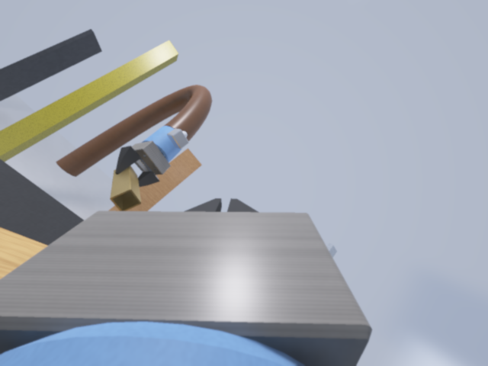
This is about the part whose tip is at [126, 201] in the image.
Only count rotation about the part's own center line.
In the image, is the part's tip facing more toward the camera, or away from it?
Toward
